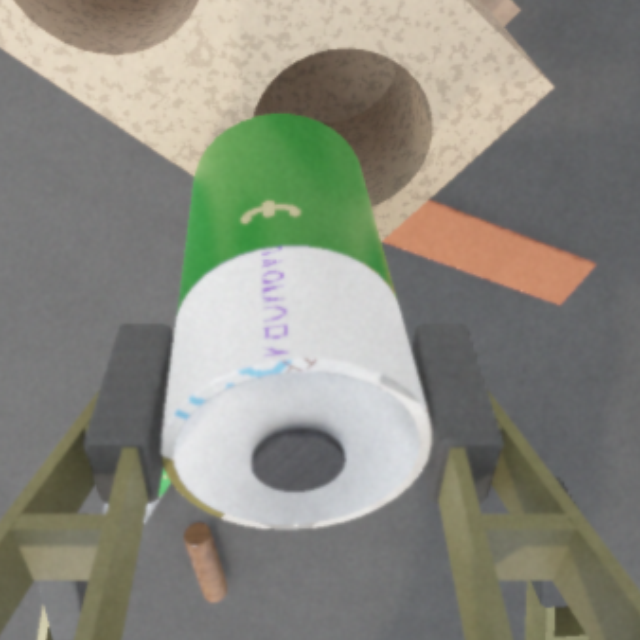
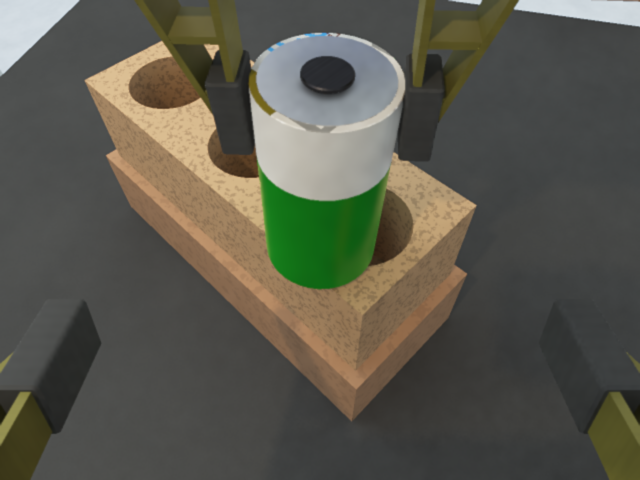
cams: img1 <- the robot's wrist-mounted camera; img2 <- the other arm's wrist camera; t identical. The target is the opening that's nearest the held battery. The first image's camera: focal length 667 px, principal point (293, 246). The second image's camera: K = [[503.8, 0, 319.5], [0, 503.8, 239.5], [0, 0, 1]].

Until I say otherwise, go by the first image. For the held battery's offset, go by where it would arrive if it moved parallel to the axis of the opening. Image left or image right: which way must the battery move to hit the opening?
Image right
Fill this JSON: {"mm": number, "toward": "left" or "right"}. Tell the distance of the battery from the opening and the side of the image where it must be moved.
{"mm": 12.8, "toward": "right"}
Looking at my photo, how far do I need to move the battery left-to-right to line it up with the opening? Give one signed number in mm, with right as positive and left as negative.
+12.8 mm
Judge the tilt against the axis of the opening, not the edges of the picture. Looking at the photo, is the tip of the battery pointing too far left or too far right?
It's pointing too far left.
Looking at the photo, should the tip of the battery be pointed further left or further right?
It should be pointed further right.
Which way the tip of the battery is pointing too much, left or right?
It points too much to the left.
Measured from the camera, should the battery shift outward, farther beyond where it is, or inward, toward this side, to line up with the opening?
Inward
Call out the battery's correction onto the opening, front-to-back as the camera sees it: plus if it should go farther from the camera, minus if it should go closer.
-9.5 mm
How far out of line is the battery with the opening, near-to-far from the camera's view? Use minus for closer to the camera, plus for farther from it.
+9.5 mm
